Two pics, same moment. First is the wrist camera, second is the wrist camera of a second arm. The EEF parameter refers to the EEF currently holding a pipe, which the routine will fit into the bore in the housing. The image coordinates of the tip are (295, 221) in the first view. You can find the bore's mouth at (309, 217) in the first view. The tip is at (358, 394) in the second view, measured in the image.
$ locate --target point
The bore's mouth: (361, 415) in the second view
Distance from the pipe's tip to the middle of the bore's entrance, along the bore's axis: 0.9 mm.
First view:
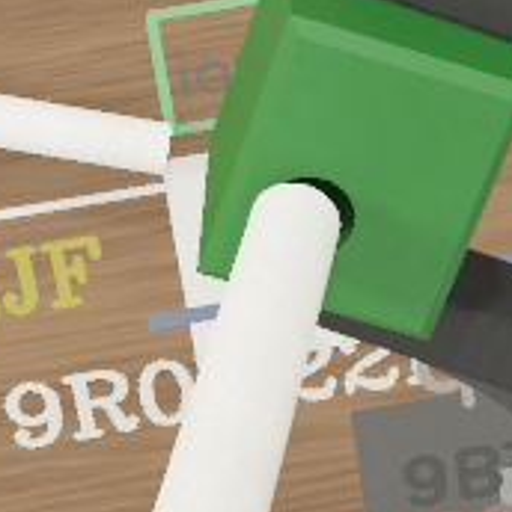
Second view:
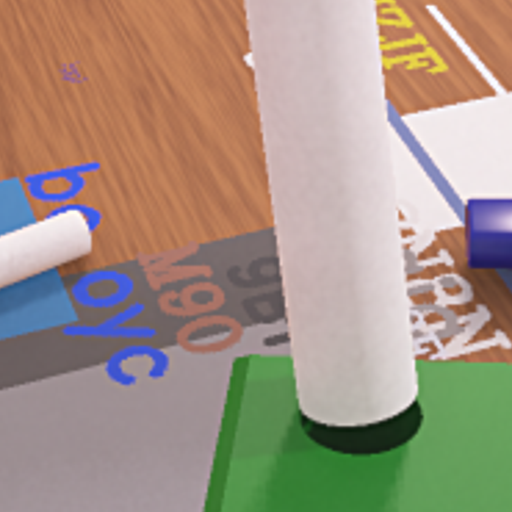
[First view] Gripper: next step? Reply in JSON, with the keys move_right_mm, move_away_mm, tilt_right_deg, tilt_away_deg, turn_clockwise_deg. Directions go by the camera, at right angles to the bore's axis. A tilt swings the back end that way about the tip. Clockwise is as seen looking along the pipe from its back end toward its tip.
{"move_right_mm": 1.3, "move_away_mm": 0.1, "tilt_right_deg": 9, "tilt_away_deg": -5, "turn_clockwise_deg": 0}
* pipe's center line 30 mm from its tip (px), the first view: (238, 417)
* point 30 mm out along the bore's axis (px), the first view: (310, 390)
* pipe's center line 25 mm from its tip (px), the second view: (318, 68)
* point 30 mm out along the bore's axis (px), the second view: (368, 37)
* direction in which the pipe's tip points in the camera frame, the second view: [0.09, 0.95, 0.31]
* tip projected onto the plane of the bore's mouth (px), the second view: (358, 404)
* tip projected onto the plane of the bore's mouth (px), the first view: (295, 216)
